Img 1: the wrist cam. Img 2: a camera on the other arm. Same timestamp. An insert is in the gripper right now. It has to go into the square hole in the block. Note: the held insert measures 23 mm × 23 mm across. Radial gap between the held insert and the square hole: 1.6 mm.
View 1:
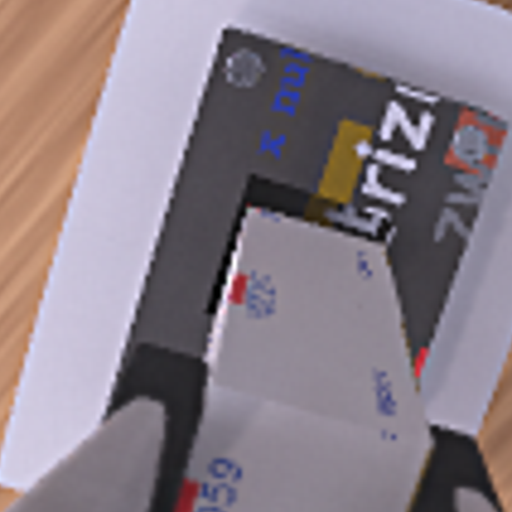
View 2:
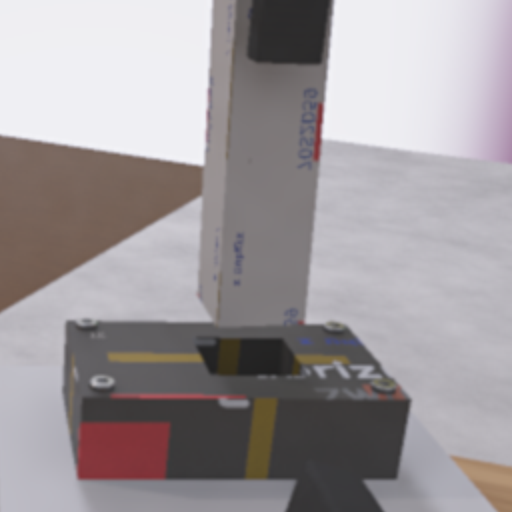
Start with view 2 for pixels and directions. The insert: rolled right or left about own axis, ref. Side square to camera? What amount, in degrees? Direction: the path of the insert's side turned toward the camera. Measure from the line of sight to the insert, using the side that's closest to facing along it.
16 degrees right
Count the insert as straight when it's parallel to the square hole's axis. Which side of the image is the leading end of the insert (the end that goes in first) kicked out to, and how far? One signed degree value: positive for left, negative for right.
-2°
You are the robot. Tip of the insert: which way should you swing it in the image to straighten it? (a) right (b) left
b
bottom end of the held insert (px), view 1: [296, 290]
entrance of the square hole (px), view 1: [298, 266]
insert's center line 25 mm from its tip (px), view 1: [295, 336]
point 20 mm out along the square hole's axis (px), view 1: [298, 292]
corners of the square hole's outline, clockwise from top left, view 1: [249, 173], [393, 219], [345, 358], [204, 313]
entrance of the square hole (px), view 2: [248, 356]
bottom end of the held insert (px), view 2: [249, 309]
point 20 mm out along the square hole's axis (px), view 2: [256, 285]
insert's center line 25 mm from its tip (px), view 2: [255, 217]
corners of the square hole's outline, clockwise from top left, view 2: [191, 337], [282, 338], [309, 376], [210, 375]
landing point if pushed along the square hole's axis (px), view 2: [243, 356]
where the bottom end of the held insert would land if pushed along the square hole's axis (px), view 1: [296, 273]
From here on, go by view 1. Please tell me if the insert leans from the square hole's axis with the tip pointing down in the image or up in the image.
up
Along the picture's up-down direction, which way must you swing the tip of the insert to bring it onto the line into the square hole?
Downward
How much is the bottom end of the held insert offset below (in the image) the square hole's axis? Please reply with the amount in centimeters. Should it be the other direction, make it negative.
0.12
